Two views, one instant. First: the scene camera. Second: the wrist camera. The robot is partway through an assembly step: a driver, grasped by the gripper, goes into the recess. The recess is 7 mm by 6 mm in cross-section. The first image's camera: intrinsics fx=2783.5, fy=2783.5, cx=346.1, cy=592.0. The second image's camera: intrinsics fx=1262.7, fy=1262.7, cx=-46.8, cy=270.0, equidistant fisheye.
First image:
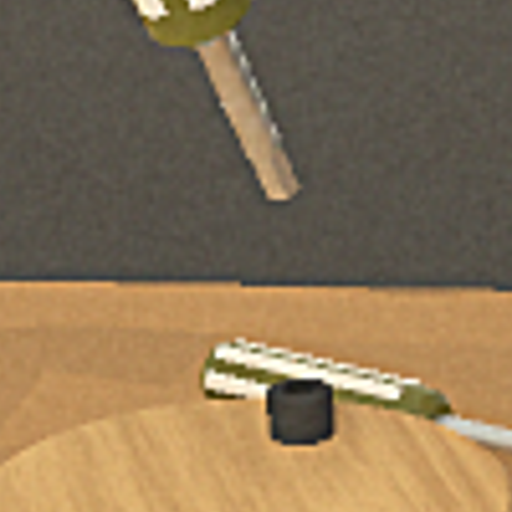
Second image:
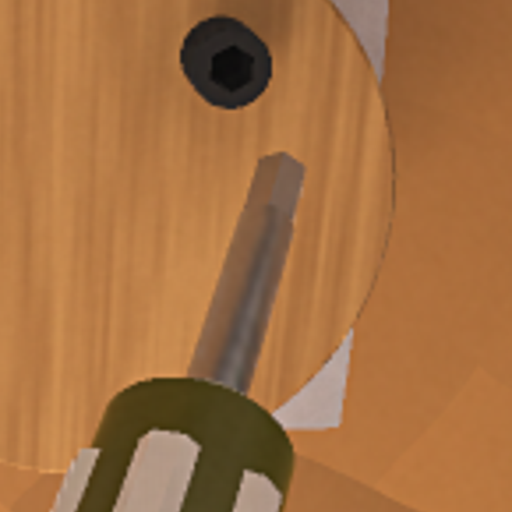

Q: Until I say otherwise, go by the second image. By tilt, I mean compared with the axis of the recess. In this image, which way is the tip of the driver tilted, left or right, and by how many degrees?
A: Right, 21 degrees

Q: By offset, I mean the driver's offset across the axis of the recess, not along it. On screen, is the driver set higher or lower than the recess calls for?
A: lower

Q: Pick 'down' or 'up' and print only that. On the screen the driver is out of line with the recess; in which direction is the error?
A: down

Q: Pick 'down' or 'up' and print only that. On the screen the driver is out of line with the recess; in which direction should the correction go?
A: up

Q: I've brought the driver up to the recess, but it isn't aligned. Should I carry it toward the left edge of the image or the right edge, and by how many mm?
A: The right edge, 2 mm

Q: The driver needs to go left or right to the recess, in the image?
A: Right

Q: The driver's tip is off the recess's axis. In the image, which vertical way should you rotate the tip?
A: Down
